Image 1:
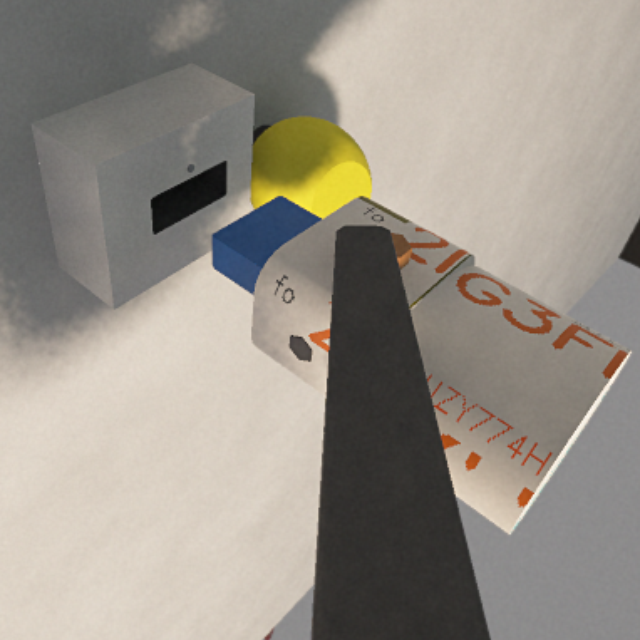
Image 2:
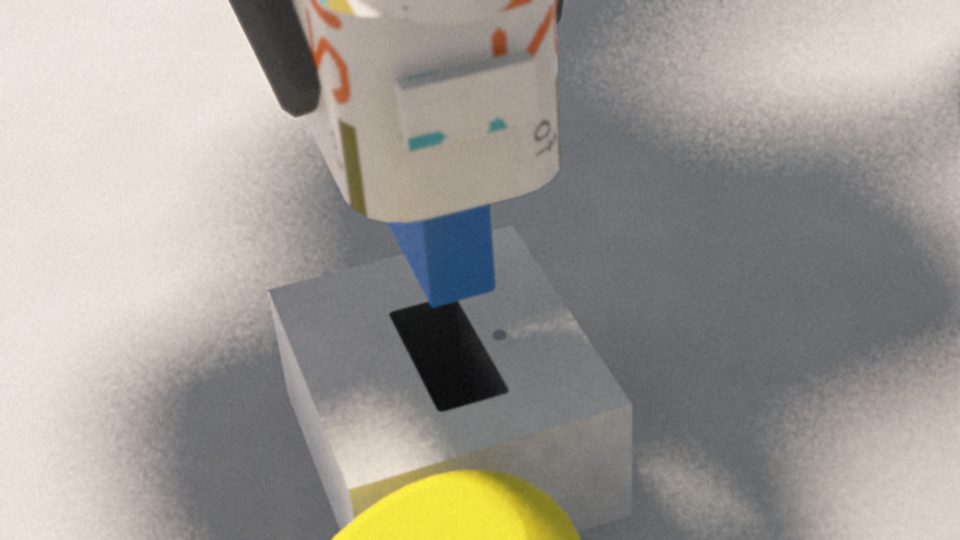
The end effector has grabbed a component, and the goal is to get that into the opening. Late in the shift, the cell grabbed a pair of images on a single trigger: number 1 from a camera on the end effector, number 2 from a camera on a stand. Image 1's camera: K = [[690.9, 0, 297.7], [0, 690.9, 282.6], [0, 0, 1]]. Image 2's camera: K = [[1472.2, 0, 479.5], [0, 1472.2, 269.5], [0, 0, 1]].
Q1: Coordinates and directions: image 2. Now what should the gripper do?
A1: It's lined up and straight, so guide it straight in.

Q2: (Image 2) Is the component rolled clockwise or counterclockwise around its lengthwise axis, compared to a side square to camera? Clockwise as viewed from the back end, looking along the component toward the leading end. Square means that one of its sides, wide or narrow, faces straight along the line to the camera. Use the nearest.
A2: Counterclockwise

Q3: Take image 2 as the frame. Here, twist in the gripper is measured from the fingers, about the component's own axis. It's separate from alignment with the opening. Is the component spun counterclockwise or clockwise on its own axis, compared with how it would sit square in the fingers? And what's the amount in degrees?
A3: Clockwise, 7.4°

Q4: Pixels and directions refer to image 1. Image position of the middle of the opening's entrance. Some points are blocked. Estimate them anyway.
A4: x=191, y=196

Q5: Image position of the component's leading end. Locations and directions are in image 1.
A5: x=245, y=229

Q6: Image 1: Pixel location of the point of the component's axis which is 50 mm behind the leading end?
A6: x=430, y=344

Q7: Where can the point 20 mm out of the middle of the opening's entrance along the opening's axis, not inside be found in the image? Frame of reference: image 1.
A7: x=252, y=234

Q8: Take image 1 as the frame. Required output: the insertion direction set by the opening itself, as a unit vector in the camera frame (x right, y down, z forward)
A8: [-0.76, -0.49, 0.44]

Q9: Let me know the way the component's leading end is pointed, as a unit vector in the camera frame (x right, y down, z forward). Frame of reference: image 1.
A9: [-0.76, -0.49, 0.44]

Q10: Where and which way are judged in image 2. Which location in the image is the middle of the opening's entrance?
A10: x=446, y=350

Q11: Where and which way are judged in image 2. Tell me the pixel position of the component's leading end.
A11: x=437, y=254

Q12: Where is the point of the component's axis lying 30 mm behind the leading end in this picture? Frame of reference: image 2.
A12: x=418, y=61

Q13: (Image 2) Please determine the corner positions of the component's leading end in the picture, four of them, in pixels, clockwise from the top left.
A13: x=386, y=221, x=443, y=206, x=493, y=291, x=432, y=307

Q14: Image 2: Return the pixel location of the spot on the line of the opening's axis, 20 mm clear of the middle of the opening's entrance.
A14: x=435, y=238

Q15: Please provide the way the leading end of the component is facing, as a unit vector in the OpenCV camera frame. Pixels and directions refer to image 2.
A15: [0.06, 0.79, 0.61]

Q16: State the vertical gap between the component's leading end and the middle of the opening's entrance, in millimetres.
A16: 17.6 mm

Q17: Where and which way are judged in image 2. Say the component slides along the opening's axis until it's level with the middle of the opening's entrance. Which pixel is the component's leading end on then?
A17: x=447, y=352

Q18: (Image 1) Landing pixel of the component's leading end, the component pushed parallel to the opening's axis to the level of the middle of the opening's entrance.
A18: x=192, y=196
